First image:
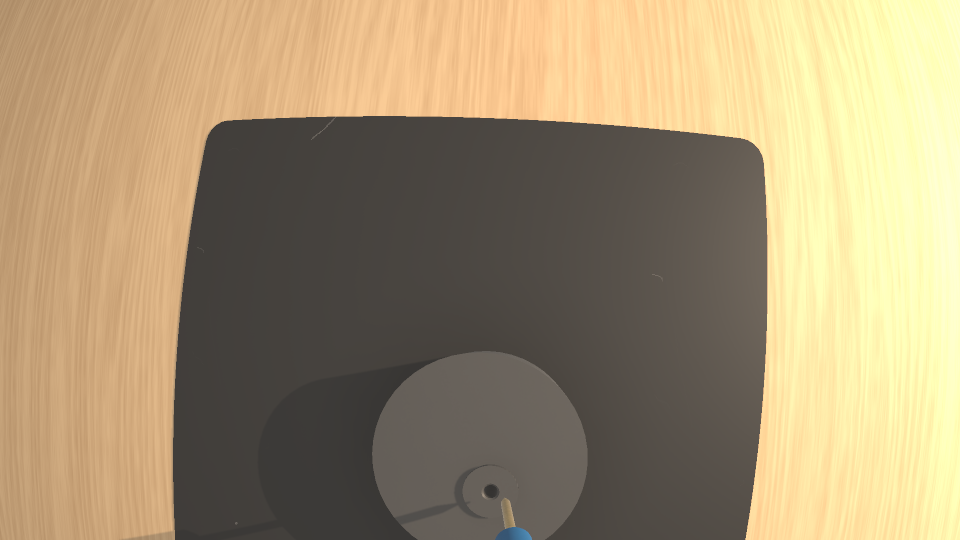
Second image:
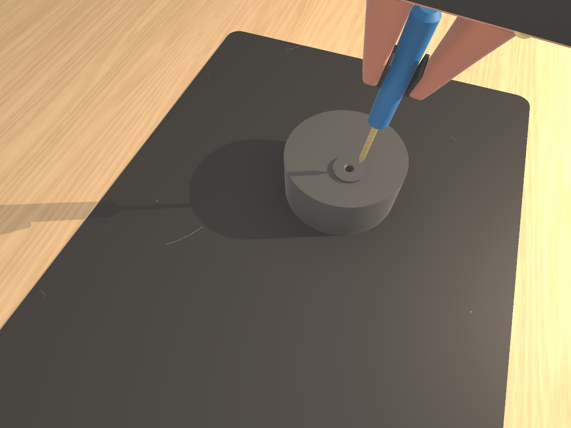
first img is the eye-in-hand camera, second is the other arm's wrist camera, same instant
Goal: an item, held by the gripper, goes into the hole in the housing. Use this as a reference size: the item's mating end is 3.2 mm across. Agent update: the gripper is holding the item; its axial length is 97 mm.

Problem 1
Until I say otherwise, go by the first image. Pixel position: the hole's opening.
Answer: [490, 492]
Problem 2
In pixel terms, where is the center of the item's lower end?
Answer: [504, 498]
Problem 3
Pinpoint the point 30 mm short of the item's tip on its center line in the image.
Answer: [511, 533]
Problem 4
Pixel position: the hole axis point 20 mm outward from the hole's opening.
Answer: [486, 508]
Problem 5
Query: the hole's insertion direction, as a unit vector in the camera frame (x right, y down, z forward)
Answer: [0.08, 0.13, 0.99]
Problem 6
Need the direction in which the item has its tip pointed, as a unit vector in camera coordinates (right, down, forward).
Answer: [-0.02, 0.07, 1.00]
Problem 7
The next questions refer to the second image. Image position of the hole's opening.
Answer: [349, 168]
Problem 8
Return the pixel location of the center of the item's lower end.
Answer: [359, 162]
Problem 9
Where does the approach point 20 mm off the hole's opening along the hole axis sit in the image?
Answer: [353, 146]
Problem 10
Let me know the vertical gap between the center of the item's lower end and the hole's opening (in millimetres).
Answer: 7.2 mm
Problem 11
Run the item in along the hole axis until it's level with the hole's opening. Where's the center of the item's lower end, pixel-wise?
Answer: [357, 170]
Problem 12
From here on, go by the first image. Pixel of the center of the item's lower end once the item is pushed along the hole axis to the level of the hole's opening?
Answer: [505, 492]
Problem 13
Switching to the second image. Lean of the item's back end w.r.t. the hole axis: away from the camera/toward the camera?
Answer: Toward
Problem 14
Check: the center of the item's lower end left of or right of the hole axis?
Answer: Right
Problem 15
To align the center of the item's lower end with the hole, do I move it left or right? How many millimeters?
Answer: Left, 5.4 mm
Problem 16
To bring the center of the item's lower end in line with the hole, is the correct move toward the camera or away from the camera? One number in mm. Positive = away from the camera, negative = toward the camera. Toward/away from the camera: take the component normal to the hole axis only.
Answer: 0.3
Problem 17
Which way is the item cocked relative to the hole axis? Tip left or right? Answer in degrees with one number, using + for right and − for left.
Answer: -6
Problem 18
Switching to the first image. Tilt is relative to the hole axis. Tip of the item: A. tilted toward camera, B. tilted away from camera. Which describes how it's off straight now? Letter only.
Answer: A
